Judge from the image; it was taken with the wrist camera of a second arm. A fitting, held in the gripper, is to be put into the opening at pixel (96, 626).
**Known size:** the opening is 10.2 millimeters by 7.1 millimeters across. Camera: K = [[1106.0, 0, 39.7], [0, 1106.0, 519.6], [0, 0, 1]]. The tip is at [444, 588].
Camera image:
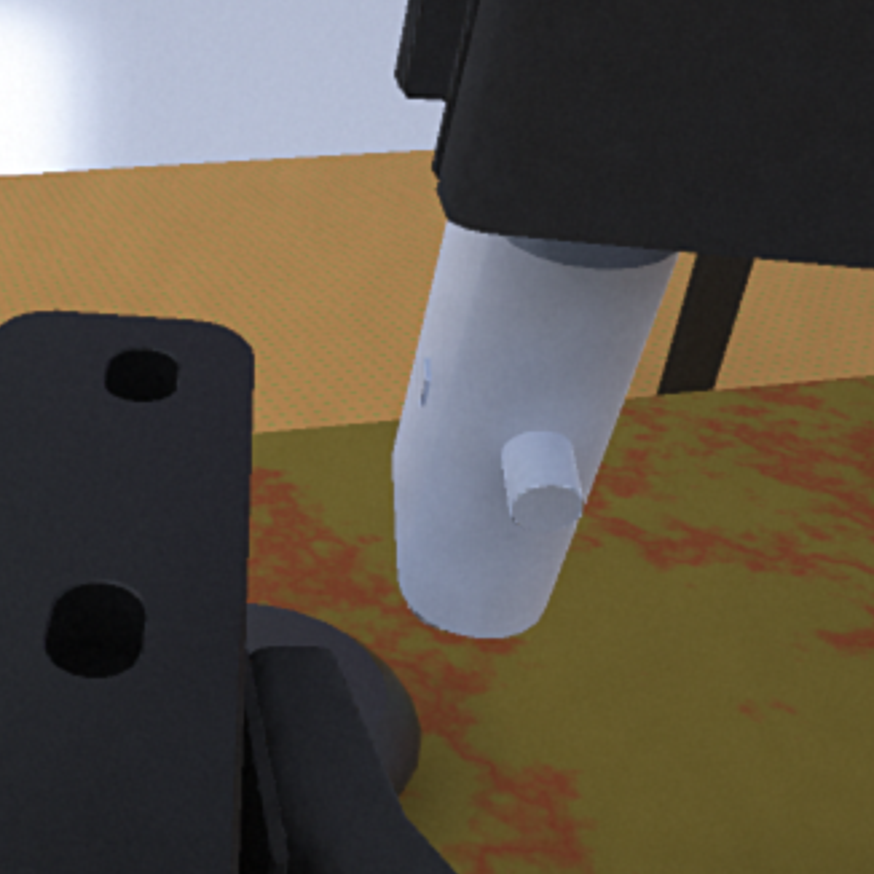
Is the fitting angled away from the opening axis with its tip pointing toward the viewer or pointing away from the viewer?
Away

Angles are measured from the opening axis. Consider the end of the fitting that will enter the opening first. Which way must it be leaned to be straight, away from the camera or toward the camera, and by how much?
Toward the camera, 6.4°

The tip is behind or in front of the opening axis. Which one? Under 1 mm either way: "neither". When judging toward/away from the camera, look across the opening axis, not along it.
Behind
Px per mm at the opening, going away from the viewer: 9.6
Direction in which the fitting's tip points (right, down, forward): [0.06, 0.71, 0.70]
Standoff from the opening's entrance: 0.6 mm
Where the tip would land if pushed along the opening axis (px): [442, 594]
